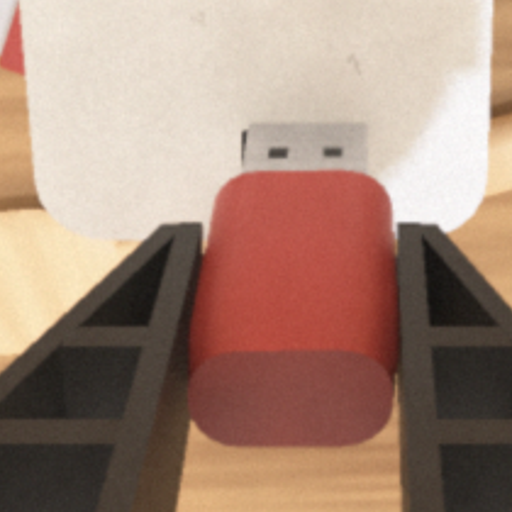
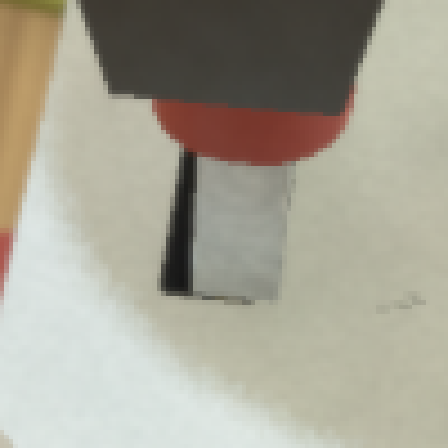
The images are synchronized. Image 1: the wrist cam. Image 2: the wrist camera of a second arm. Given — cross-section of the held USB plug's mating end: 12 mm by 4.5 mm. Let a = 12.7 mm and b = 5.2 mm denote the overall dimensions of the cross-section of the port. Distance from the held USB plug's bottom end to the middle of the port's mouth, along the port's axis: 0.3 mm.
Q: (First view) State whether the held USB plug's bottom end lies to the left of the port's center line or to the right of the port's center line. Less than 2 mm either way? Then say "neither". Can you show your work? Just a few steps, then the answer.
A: Tip at (308, 141), port at (303, 151)
Gap along the axis ≈ 0.3 mm
Pushed straight in, it lands at (308, 139)
Its miss has a component of 3.8 px right
Scale that way ≈ 9.79 px/mm
Offset = 3.8 / 9.79 = 0.4 mm
Answer: neither
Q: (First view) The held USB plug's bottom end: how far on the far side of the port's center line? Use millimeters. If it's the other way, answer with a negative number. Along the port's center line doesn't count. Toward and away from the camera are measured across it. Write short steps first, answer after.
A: The first view: tip at (308, 141), port at (303, 151)
The second view: tip at (246, 213), port at (221, 207)
Let g be the gap along the axis, d the offset away from the first view's camera, and s the offset to the right in the first view
s ≈ 0.4 mm
In the first view it looks -1.0 mm out along the axis: 0.53 g + 0.85 d = -1.0
In the second view it looks 1.4 mm across the axis (right is positive): -0.99 d - 0.14 s = 1.4
Solving: g = 0.5 mm, d = -1.5 mm
Answer: -1.5
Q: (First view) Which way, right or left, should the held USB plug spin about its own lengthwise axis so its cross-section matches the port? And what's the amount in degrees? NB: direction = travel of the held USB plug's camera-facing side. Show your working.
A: Across its tip, its midline runs from (249, 141) to (367, 140)
Matched to the port, that would run from (249, 141) to (367, 140)
So it's rolled about 0°
Answer: 0 degrees
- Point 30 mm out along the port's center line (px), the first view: (288, 362)
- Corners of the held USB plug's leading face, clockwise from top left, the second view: (216, 127), (299, 135), (278, 305), (190, 296)
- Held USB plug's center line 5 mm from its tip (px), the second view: (251, 147)
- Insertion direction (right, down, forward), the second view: [0.04, 0.59, 0.80]
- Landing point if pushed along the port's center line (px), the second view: (246, 217)
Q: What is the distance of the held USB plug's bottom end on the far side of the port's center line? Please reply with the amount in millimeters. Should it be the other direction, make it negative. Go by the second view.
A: -0.6
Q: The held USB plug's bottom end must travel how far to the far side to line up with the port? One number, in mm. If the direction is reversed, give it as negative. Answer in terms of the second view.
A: +0.6
